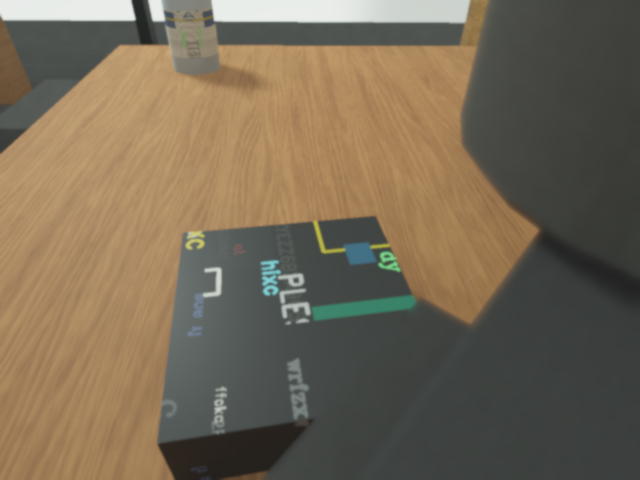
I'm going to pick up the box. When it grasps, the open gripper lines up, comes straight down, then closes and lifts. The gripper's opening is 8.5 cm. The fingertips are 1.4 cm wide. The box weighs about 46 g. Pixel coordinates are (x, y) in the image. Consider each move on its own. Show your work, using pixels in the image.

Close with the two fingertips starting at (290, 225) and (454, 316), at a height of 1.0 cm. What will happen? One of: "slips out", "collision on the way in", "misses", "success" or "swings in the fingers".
Way in: clear.
The fingers overlap it by 1.7 cm from their tips.
They meet a corner or a slope.
That's too steep for friction to hold.
Answer: slips out

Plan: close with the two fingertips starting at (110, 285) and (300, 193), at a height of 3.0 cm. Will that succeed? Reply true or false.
Way in: clear.
Between the pads: nothing. They close 0.3 cm short of it.
Answer: false
